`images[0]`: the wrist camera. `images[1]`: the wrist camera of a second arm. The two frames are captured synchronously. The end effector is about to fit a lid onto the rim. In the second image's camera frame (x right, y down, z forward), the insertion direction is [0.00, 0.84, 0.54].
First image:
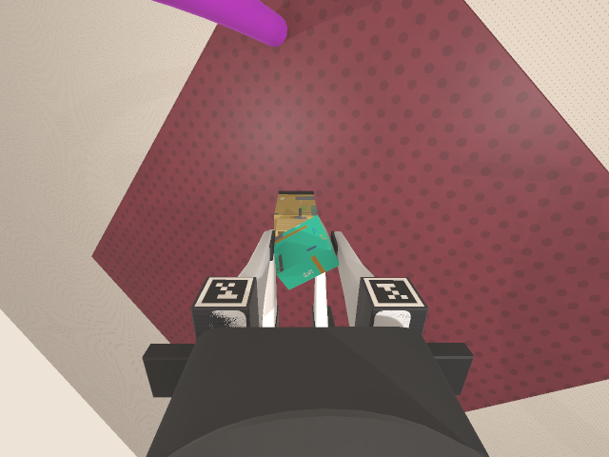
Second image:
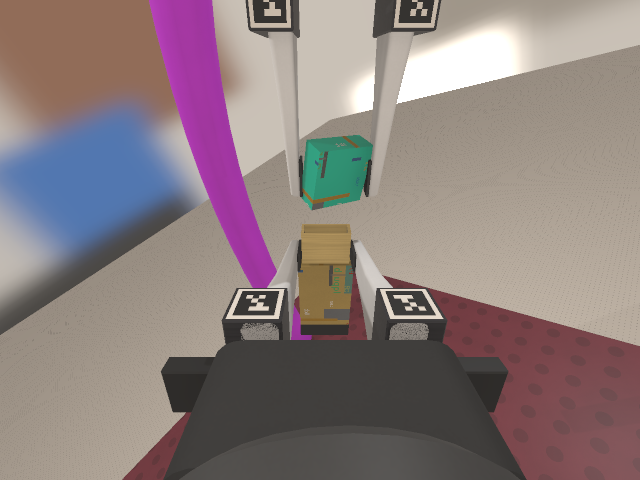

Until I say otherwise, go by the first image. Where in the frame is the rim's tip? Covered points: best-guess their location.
[295, 237]

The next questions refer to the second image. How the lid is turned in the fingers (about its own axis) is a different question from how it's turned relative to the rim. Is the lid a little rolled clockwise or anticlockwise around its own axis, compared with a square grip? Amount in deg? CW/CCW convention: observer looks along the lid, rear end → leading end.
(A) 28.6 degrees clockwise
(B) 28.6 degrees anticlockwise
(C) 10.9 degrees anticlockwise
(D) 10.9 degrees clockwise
B

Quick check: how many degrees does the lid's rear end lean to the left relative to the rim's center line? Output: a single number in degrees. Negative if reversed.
-7.8

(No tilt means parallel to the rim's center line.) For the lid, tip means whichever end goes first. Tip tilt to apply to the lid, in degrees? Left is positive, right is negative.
-7.8°

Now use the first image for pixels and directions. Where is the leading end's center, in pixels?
[300, 234]

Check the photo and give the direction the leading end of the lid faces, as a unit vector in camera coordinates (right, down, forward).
[-0.15, -0.52, 0.84]

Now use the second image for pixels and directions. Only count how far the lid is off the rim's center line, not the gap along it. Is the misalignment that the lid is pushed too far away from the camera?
Yes

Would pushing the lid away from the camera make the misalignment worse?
Yes

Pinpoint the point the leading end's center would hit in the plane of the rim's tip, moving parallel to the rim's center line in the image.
[329, 220]

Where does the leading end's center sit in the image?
[330, 198]

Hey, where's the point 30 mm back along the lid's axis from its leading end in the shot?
[339, 150]

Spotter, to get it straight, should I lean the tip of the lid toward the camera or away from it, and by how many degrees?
Toward the camera, 7.7°

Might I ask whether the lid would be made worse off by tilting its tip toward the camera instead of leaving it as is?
No

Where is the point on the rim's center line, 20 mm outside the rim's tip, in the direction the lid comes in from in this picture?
[326, 197]

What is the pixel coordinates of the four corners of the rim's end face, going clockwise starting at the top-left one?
[301, 224], [349, 224], [351, 233], [301, 233]

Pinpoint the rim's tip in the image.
[325, 228]

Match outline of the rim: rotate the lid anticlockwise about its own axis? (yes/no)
No

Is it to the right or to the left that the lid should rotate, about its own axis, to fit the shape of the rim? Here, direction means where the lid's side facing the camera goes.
Left

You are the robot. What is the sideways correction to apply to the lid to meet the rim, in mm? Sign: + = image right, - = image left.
-2 mm

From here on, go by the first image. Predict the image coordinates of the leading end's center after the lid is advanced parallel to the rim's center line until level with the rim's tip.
[299, 224]

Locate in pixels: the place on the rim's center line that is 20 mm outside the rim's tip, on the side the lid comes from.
[295, 251]

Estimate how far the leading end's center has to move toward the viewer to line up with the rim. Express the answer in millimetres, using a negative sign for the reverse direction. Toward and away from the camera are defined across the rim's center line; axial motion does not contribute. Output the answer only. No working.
-10
